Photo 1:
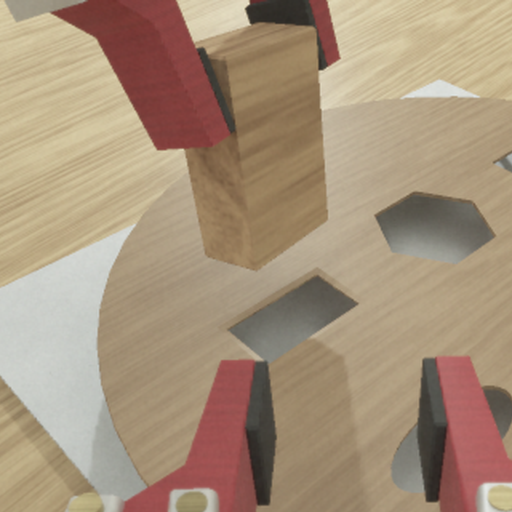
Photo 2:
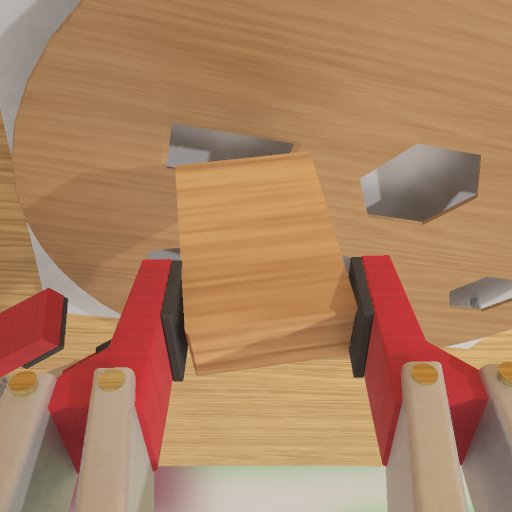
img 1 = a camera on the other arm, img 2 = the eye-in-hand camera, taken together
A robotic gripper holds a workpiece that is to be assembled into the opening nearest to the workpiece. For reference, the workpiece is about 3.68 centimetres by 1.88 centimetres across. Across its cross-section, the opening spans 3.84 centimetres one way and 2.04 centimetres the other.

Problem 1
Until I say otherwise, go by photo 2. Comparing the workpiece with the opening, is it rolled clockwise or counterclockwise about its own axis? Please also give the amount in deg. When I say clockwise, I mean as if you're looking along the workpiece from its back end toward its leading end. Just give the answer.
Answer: 14.2 deg counterclockwise
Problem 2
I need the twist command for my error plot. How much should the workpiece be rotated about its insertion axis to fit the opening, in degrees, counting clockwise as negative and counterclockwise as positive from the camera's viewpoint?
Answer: -14.2°
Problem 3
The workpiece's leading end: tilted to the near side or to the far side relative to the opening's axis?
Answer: Far side
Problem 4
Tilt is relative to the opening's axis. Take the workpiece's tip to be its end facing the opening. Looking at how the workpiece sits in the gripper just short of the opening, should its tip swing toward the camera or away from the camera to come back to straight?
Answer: Its tip should swing 8.7° toward the camera.
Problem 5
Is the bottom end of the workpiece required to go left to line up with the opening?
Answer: Yes
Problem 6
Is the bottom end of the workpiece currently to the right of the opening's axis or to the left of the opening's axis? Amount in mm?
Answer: 5.0 mm right
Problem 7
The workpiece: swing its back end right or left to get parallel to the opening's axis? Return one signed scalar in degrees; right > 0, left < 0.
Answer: -6.8
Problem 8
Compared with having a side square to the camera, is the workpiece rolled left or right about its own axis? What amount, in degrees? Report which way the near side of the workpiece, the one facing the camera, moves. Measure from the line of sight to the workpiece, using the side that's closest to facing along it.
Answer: 4.7 deg right
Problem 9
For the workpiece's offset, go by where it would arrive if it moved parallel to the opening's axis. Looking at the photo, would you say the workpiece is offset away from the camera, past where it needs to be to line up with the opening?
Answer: No
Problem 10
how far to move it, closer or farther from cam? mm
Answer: farther, 12.2 mm
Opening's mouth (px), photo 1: (294, 314)
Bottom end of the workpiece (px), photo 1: (269, 239)
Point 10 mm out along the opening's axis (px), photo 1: (292, 290)
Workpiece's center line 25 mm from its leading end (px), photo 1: (259, 157)
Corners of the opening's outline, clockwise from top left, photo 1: (226, 327), (316, 272), (359, 301), (268, 362)
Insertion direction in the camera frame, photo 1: [-0.02, 0.65, 0.76]
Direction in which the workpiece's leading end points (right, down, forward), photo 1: [0.04, 0.78, 0.63]
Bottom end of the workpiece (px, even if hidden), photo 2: (244, 183)
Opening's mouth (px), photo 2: (228, 158)
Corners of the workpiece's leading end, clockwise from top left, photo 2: (177, 165), (306, 151), (304, 198), (186, 212)
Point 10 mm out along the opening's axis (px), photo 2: (227, 181)
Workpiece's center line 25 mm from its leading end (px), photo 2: (256, 247)
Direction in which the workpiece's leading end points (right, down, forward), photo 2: [-0.15, -0.77, 0.62]
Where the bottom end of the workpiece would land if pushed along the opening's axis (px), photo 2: (245, 130)
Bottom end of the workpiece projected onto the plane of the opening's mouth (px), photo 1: (274, 290)
